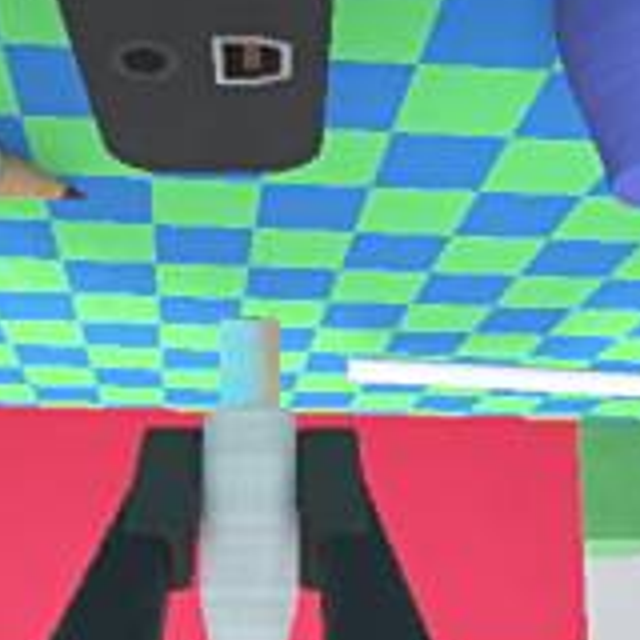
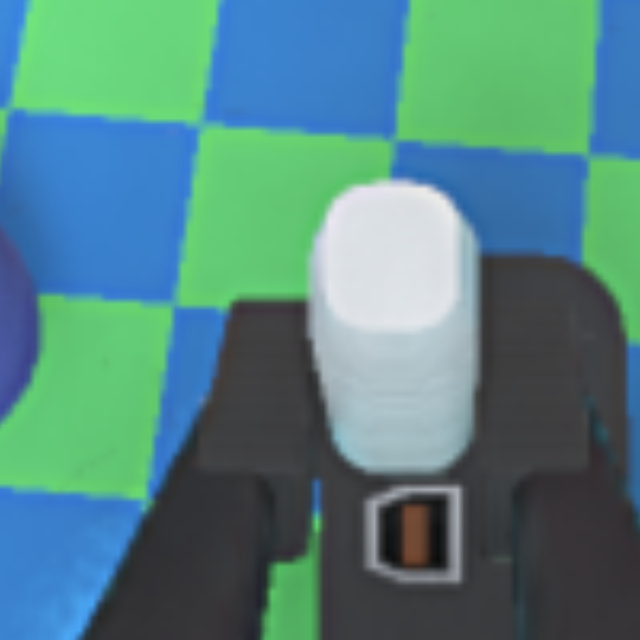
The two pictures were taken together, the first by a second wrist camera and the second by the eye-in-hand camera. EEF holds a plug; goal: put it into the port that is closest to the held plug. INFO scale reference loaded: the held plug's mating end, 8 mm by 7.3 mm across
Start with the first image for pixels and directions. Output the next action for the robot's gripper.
It's lined up and straight, so push it straight in.
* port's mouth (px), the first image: (252, 60)
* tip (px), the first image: (251, 326)
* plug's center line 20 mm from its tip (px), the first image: (250, 481)
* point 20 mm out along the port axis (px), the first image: (251, 201)
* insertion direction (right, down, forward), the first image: [0.00, -0.98, 0.19]
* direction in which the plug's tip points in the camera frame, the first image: [0.00, -0.98, 0.19]
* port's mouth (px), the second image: (414, 533)
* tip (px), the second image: (406, 436)
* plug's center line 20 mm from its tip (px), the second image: (400, 361)
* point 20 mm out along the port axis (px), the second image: (410, 485)
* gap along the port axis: 37.0 mm
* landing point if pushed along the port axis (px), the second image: (413, 535)
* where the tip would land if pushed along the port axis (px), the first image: (252, 59)

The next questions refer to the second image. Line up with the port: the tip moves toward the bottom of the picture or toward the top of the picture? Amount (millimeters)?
0.2 mm up
